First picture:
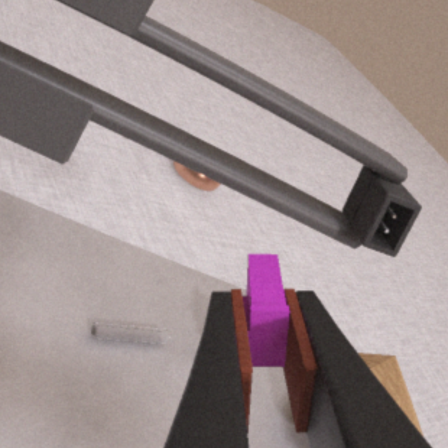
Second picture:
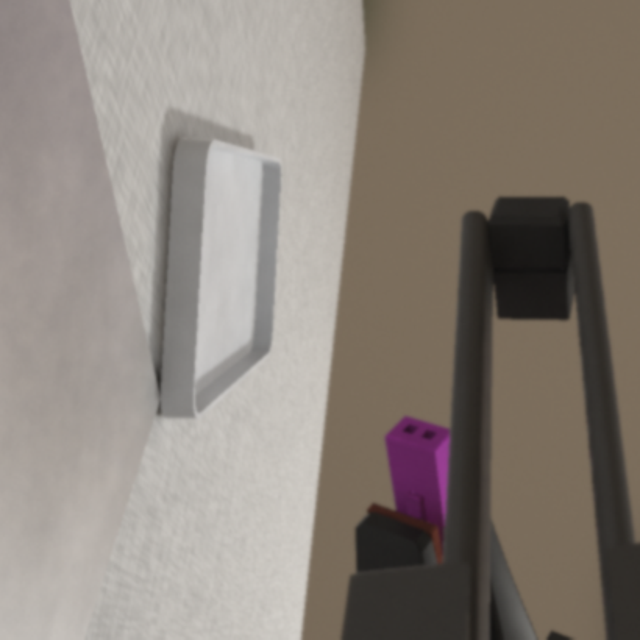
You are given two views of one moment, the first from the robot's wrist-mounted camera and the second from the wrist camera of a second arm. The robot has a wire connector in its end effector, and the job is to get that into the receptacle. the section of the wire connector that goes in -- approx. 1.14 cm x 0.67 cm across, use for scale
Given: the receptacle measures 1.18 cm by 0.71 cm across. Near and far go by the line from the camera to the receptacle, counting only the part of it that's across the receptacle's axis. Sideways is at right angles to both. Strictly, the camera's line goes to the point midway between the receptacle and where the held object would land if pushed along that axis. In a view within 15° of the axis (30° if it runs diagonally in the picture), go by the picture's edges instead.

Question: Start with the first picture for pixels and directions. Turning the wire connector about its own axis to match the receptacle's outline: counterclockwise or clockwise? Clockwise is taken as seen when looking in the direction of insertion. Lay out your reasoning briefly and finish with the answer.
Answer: Across its leading end, its midline runs from x=247, y=275 to x=276, y=275
Matched to the receptacle, that would run from x=248, y=270 to x=274, y=280
So it's rolled about 21° counterclockwise
Answer: Clockwise
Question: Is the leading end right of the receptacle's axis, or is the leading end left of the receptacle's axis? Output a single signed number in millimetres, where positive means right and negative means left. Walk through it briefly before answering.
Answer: Leading end at x=261, y=275, receptacle at x=392, y=226
Gap along the axis ≈ 9.5 mm
Pushed straight in, it lands at x=257, y=257
Its miss has a component of 135.8 px left
Scale that way ≈ 4.1 px/mm
Offset = 135.8 / 4.1 = 33.1 mm
Answer: -33.1
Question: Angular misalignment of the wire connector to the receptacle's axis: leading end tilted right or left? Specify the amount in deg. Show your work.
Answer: Leading end at x=261, y=275
20 mm back along its center line: x=266, y=321
If it were straight, that would be at x=271, y=322
The difference has a component of 3.9 px left
At about 4.93 px/mm, that's 3.9 / 4.93 = 0.8 mm
Its back end leans asin(0.8 / 20) = 2° that way, so its leading end points right
Answer: Right, 2 degrees
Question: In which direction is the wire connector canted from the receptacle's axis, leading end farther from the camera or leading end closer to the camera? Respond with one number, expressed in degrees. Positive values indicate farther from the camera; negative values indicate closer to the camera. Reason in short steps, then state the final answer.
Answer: If it were straight, the wire connector would be seen about 29° from end-on
It's seen about 28° from end-on
Its back end leans 29 - 28 = 1° closer to the camera, so its leading end points farther from the camera
Answer: 1
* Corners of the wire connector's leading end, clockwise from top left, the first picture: x=248, y=253, x=277, y=253, x=274, y=297, x=246, y=297
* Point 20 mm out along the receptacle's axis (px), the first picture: x=418, y=263
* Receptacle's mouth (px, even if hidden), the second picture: x=536, y=306
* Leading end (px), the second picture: x=419, y=431
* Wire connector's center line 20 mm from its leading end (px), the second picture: x=430, y=511
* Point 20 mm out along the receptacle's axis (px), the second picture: x=542, y=381
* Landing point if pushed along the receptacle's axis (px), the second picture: x=413, y=392
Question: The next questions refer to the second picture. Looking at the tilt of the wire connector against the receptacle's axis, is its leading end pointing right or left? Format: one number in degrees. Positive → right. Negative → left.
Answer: 1
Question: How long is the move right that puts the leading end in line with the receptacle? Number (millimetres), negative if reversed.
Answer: 25.6
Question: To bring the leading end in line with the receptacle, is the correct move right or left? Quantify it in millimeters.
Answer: Right, 25.6 mm
